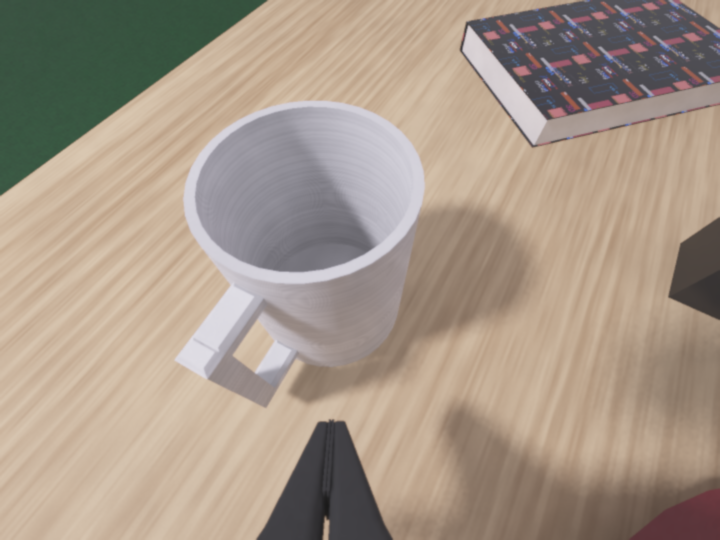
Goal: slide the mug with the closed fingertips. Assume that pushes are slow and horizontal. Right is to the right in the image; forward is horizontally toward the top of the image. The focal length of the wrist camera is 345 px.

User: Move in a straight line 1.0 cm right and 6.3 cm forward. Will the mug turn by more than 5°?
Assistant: Yes.

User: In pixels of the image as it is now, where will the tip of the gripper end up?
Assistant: [362, 257]

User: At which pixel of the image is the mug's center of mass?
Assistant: [316, 272]

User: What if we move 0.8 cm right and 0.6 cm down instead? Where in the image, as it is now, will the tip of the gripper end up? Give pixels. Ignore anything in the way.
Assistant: [358, 434]

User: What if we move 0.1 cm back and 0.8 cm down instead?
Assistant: [334, 436]

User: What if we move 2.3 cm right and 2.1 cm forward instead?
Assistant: [402, 365]

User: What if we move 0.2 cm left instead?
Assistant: [326, 433]
